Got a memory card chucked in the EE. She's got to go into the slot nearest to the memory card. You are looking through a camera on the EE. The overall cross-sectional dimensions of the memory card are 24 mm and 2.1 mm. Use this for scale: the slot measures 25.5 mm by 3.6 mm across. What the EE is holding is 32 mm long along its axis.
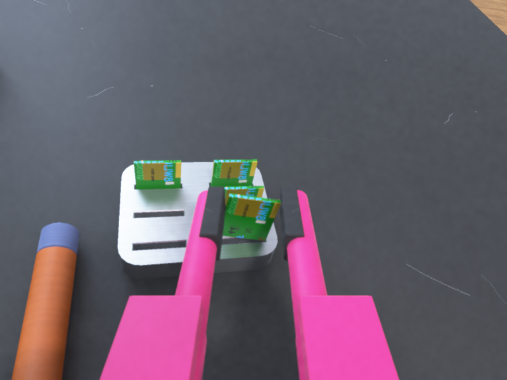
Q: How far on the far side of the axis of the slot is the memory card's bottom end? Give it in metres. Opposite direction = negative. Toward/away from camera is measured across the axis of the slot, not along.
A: 0.0004

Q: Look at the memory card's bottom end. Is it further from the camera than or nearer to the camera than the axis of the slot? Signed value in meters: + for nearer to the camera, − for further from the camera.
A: -0.0004

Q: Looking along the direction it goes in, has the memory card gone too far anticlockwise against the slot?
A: No

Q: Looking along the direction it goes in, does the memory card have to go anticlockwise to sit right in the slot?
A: Yes

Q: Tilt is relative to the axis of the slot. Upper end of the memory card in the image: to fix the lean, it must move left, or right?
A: left

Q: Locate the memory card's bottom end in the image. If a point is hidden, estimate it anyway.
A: (242, 236)

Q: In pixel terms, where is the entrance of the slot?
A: (242, 239)

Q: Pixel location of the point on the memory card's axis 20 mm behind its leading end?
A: (250, 213)

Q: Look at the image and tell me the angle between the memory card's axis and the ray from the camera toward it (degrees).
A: 35

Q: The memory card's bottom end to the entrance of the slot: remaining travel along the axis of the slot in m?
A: 0.0024 m

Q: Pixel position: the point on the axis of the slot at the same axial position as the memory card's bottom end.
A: (242, 237)

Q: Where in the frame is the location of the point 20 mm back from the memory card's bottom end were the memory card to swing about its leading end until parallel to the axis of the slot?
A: (248, 213)

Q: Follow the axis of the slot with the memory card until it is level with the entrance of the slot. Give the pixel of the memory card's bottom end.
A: (242, 239)

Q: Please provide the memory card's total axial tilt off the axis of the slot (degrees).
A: 2
